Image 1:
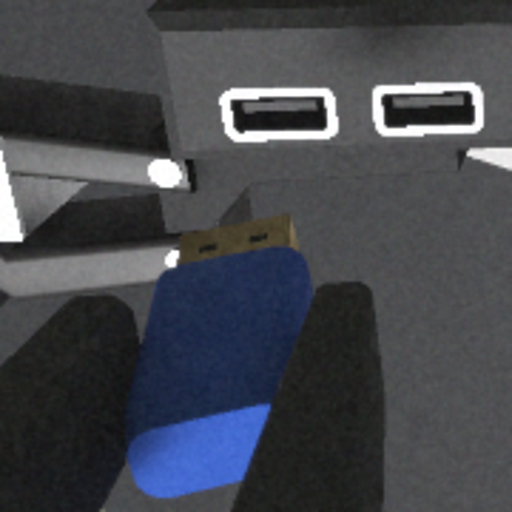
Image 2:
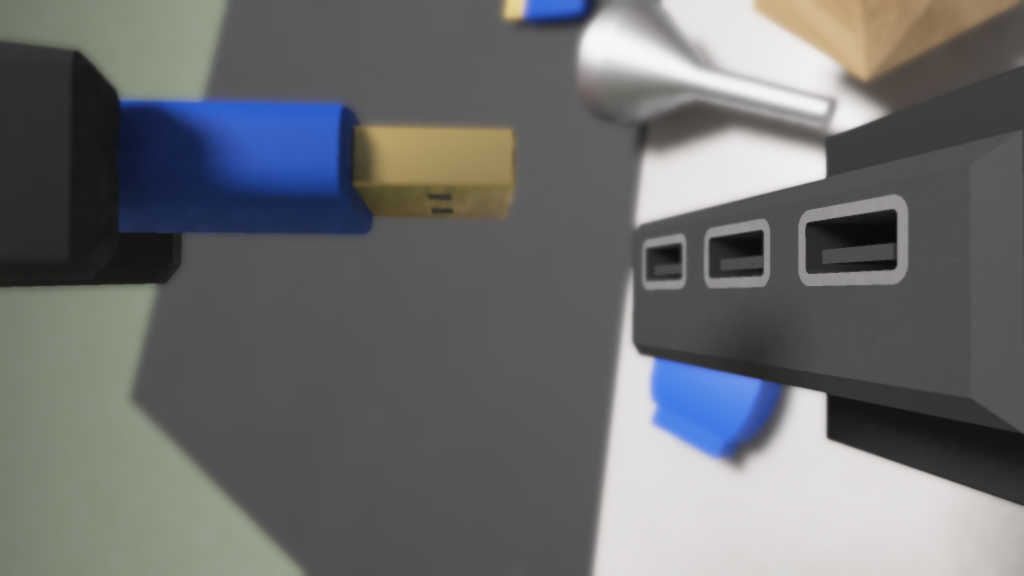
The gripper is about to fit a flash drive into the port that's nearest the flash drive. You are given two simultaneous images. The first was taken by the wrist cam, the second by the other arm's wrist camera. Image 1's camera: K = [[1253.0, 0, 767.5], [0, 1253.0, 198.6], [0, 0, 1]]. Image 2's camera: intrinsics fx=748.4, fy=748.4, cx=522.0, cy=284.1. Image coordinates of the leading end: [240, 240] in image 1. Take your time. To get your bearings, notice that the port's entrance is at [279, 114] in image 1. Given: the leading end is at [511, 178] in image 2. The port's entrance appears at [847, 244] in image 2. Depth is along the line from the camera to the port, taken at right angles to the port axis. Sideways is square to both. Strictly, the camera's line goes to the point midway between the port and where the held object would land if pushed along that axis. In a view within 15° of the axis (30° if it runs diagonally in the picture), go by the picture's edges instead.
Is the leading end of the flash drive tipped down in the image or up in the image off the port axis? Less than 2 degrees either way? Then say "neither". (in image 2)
neither
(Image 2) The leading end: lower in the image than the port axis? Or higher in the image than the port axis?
Higher
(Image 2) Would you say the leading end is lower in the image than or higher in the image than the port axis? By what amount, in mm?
4.7 mm higher
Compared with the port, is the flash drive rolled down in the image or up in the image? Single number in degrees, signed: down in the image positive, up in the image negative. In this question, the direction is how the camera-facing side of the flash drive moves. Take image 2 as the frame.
-5
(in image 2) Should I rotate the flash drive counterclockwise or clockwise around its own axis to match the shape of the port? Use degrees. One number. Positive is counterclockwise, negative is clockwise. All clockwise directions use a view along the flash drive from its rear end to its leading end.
-5
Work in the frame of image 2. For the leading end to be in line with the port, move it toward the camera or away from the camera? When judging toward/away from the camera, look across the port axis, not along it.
Toward
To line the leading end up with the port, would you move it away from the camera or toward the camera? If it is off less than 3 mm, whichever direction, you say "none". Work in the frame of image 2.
none
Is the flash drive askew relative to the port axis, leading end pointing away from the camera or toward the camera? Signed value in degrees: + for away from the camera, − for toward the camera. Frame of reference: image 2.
-10
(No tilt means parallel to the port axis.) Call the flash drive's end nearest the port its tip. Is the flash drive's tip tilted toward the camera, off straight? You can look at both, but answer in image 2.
Yes.
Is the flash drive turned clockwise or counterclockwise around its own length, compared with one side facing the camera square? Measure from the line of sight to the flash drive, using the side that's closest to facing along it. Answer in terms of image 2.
Counterclockwise
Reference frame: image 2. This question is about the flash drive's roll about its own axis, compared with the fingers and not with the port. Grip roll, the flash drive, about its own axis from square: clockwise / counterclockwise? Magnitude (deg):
5 degrees counterclockwise
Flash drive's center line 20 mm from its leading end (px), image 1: [231, 319]
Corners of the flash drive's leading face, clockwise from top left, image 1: [181, 233], [289, 212], [298, 246], [191, 267]
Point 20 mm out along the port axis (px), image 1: [247, 168]
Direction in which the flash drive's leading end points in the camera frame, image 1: [-0.32, -0.38, 0.87]
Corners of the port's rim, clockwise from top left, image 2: [805, 222], [898, 207], [898, 270], [805, 274]
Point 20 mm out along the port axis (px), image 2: [639, 239]
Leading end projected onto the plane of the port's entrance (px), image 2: [840, 192]
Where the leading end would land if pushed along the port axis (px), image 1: [291, 146]
